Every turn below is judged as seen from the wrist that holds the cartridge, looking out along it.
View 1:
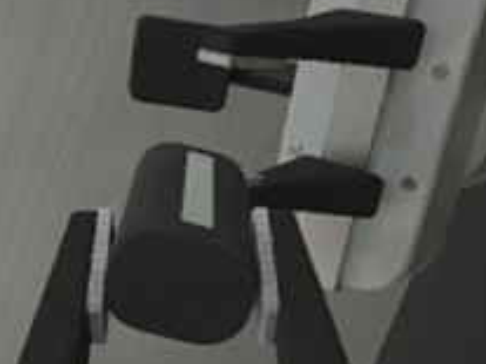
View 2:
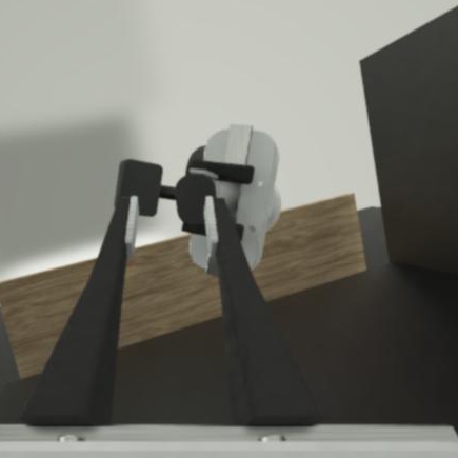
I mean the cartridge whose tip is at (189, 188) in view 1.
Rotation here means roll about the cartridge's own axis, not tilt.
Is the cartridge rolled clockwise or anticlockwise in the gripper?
clockwise
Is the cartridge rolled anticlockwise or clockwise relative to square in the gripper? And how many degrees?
clockwise, 15.0°
